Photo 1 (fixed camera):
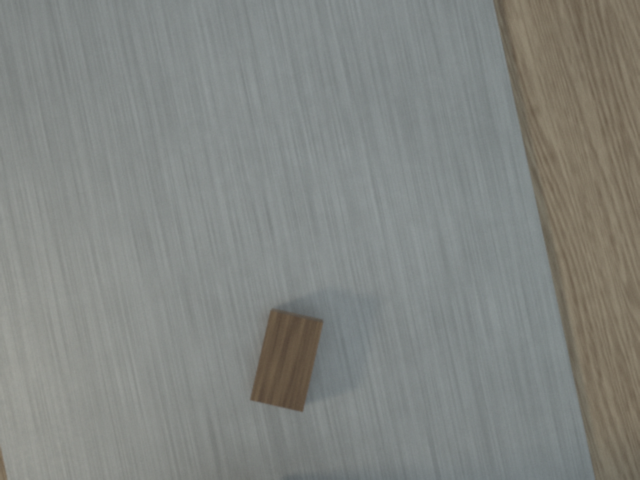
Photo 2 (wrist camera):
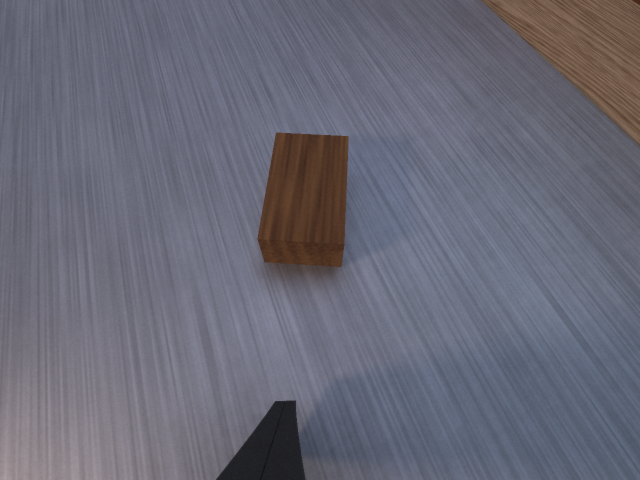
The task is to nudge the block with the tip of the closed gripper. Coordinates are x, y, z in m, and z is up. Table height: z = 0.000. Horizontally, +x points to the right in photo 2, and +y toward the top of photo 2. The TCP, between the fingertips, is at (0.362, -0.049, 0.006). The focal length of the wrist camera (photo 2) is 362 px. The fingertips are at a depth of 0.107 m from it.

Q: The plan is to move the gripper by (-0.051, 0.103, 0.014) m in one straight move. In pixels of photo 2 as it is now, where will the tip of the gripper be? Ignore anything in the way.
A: (168, 140)

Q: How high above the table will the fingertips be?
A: 0.019 m

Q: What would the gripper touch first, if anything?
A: Nothing
